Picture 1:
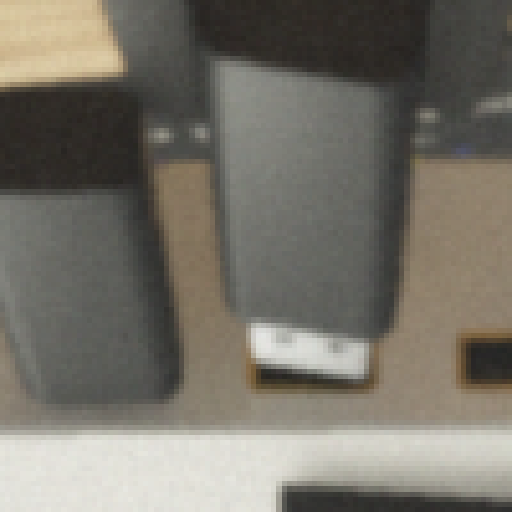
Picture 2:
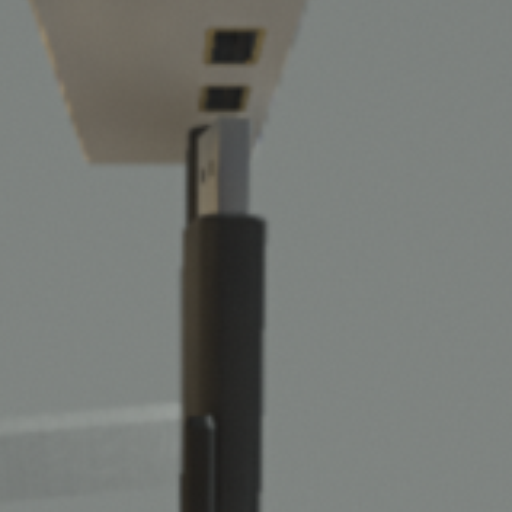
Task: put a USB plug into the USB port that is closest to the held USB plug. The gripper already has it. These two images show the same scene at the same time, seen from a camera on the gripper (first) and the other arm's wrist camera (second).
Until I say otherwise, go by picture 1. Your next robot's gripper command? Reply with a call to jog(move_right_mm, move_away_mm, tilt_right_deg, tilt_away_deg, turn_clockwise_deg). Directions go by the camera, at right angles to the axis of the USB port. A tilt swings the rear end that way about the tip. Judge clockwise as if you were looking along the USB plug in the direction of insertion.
jog(-0.1, 0.0, 0, 0, -10)

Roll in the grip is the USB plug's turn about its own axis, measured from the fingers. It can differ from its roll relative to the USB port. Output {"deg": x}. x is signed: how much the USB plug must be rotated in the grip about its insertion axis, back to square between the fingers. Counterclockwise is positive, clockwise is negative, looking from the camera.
{"deg": 10}
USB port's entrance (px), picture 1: x=312, y=363
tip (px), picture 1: x=313, y=347
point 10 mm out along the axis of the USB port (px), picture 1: x=312, y=318
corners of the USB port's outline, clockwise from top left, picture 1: x=254, y=340, x=370, y=339, x=370, y=385, x=254, y=386
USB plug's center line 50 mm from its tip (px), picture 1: x=311, y=43
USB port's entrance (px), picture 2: x=223, y=99
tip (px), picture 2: x=223, y=127
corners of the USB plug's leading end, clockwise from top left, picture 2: x=217, y=116, x=251, y=117, x=229, y=138, x=198, y=137
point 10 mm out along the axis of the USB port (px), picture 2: x=223, y=179
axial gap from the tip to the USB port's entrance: 3.6 mm
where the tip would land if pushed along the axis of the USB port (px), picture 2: x=224, y=98
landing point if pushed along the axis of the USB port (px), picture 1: x=313, y=363
